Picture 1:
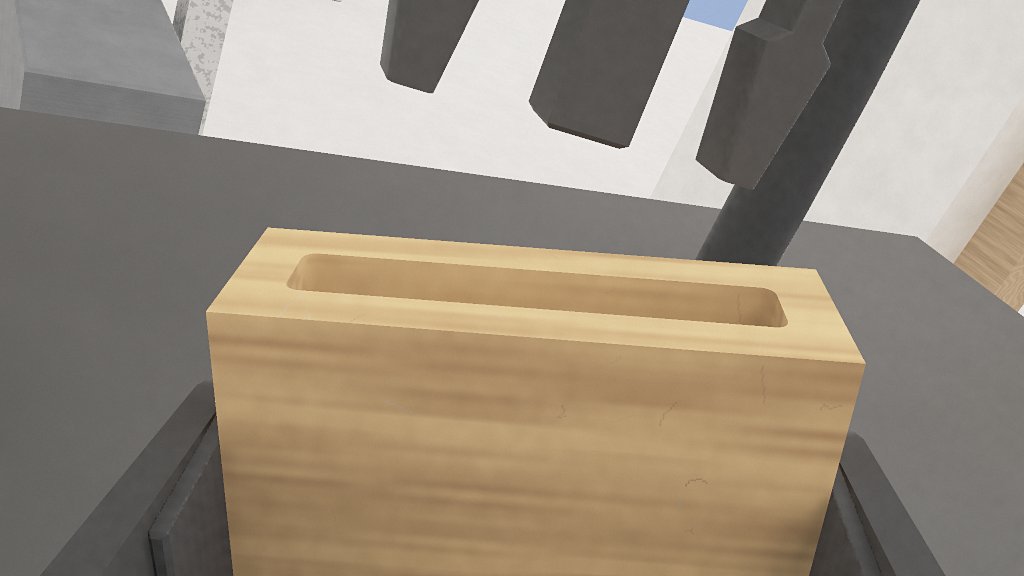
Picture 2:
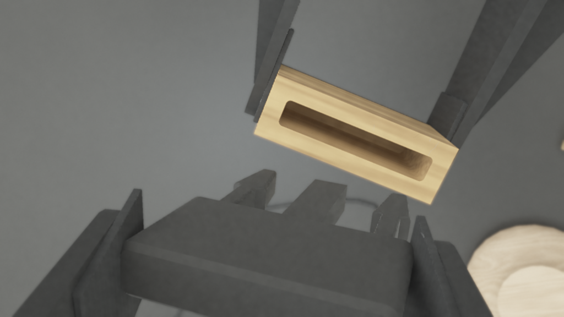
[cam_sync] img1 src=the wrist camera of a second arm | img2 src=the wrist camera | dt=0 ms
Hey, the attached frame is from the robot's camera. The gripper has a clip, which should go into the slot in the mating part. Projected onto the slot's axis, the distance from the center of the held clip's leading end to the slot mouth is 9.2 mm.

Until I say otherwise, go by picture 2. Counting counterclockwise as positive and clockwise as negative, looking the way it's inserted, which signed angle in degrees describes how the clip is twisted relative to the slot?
16.9°

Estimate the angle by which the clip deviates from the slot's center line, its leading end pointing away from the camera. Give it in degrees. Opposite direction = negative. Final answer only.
6.5

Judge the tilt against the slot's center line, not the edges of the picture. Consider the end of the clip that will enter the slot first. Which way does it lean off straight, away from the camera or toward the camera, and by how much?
Away from the camera, 6.5°

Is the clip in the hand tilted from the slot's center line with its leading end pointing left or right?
right

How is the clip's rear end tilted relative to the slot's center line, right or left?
left

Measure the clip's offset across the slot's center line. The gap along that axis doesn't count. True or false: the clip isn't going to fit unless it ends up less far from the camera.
True

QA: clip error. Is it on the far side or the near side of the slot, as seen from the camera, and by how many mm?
Far side, 7 mm

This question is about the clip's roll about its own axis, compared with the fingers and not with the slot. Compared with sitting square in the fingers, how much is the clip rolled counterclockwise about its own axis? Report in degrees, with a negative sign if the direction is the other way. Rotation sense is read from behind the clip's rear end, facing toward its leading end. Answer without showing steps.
0.1

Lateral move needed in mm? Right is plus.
9 mm

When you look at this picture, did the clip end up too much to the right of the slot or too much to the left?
left
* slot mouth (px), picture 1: [536, 288]
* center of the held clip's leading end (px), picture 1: [575, 129]
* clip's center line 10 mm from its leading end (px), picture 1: [621, 11]
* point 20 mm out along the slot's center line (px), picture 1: [557, 22]
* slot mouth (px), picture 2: [356, 141]
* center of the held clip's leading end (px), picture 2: [330, 194]
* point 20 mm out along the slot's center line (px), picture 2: [367, 165]
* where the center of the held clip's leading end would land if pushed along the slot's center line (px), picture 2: [327, 181]
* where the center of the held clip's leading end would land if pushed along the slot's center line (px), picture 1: [566, 230]
